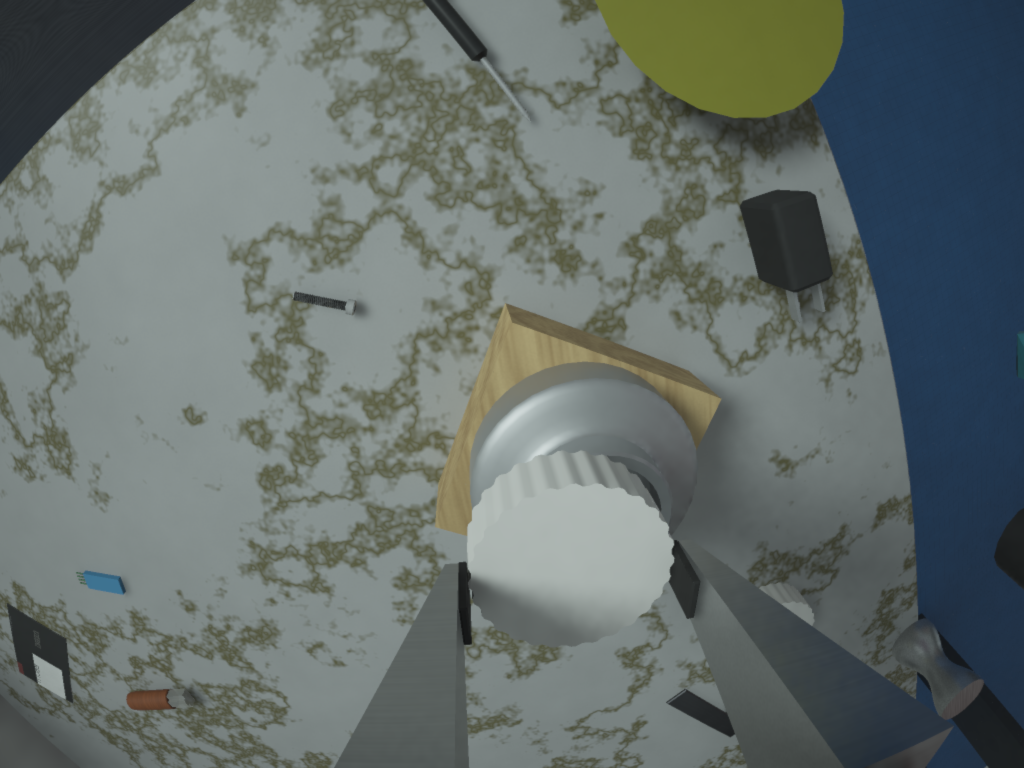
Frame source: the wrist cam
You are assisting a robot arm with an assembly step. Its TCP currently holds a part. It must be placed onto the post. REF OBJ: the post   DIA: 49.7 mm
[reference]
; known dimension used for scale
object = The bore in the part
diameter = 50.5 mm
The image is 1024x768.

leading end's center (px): (562, 535)
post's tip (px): (600, 521)
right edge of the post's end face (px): (669, 496)
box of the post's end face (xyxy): [527, 456, 670, 579]
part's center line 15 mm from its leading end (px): (571, 566)
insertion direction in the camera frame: [-0.08, -0.33, 0.94]
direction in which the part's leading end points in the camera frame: [-0.08, -0.33, 0.94]
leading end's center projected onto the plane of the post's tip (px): (555, 508)

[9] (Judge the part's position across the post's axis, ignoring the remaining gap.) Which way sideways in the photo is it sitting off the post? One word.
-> left

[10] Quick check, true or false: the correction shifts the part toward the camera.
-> False

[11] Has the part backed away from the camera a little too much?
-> No

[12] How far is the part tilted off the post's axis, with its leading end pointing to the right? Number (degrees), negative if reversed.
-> 0
